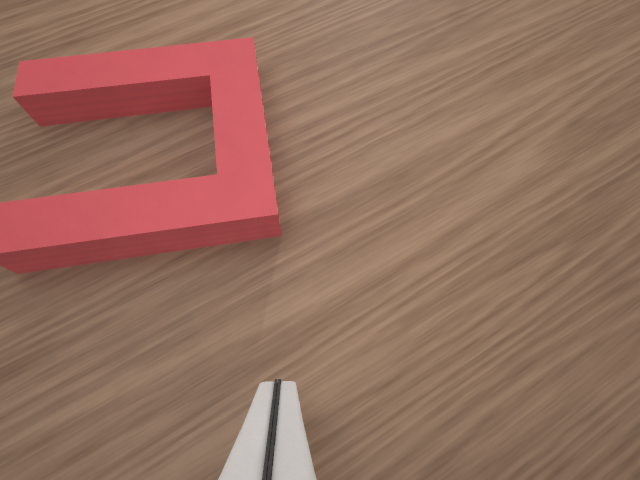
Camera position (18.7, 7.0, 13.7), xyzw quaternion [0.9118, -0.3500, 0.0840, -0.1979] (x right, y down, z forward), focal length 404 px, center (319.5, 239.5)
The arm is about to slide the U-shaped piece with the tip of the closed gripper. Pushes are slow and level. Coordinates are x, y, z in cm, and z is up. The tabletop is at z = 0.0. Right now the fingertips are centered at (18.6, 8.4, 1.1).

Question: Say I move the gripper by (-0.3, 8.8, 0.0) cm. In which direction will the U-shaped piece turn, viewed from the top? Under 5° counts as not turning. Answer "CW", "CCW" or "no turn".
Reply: CW
